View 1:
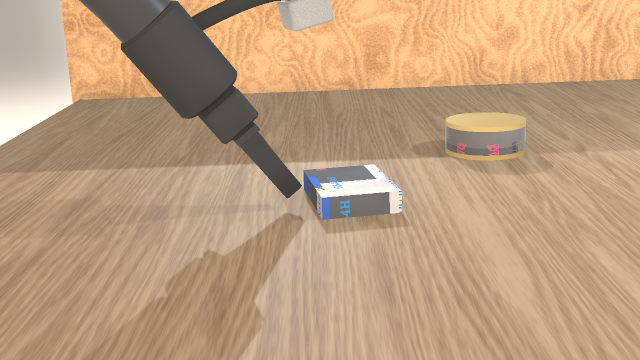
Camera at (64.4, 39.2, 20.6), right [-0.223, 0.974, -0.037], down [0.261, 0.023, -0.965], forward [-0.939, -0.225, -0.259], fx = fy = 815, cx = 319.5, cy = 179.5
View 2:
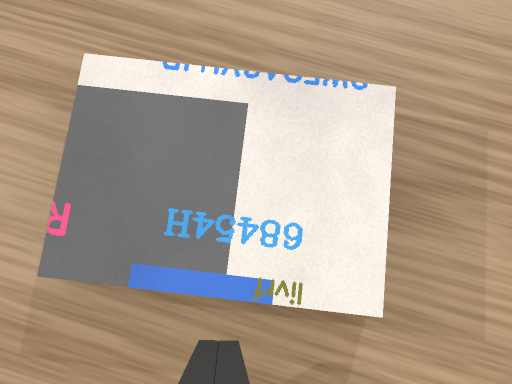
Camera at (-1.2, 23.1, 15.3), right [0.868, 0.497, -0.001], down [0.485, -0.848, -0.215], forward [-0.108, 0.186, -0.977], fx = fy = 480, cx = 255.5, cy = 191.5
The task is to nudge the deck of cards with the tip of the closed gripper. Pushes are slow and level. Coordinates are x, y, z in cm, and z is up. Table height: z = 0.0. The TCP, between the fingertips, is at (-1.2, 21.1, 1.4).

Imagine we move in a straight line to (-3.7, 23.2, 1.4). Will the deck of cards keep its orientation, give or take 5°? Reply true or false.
false
